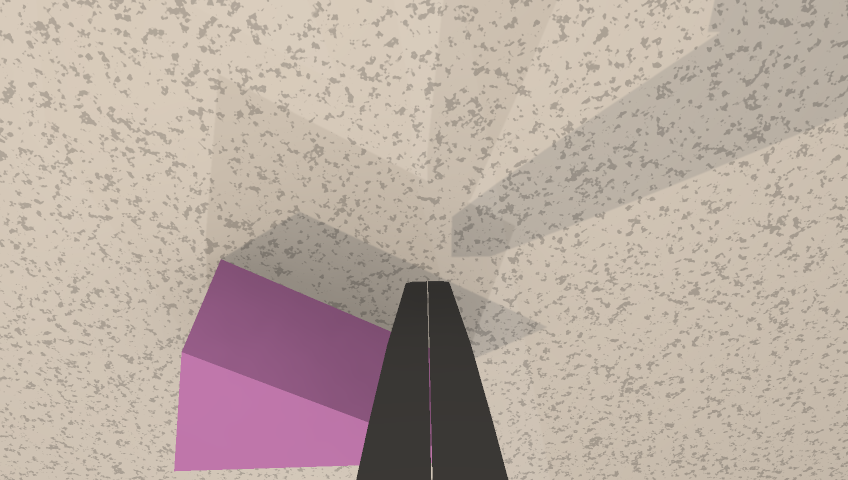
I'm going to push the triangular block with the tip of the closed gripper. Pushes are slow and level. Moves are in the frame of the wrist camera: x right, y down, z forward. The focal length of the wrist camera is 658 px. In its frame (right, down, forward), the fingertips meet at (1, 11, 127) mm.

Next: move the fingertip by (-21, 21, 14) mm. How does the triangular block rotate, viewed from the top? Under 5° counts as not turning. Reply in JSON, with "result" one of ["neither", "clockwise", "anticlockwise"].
{"result": "clockwise"}
